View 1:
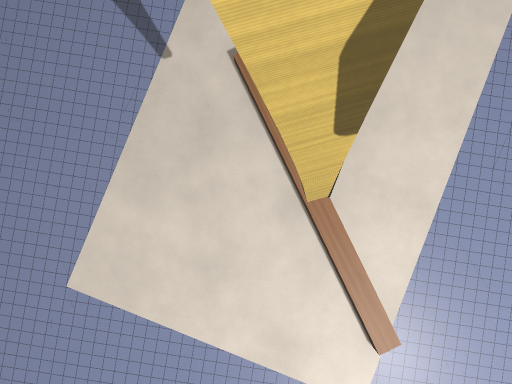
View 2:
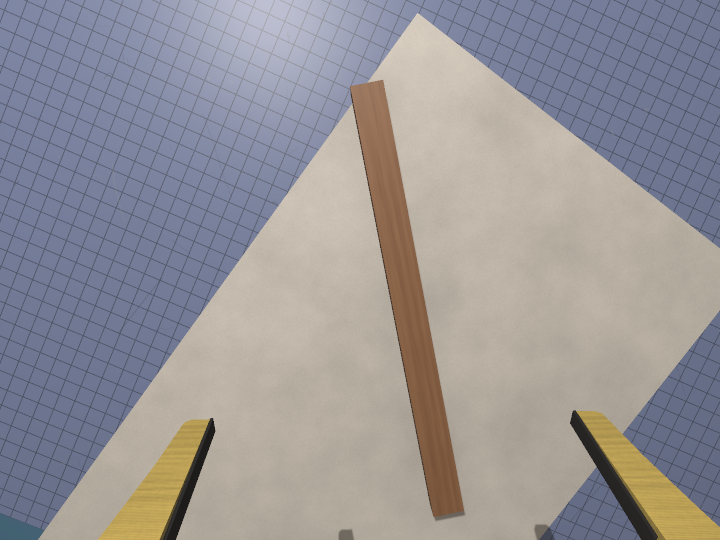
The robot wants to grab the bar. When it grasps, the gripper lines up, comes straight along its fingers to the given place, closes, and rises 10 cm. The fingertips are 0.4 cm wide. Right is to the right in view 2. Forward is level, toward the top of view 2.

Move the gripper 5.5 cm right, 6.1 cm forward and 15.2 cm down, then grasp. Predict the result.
A finger hits the bar on the way in.

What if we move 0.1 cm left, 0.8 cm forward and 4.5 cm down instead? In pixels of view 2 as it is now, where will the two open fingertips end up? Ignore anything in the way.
[249, 349] and [510, 344]

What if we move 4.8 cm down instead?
[254, 369] and [509, 364]

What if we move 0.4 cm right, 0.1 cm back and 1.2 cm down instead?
[239, 408] and [562, 401]

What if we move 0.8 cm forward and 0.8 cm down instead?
[222, 384] and [558, 377]

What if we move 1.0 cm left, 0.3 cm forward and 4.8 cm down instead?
[227, 362] and [482, 357]
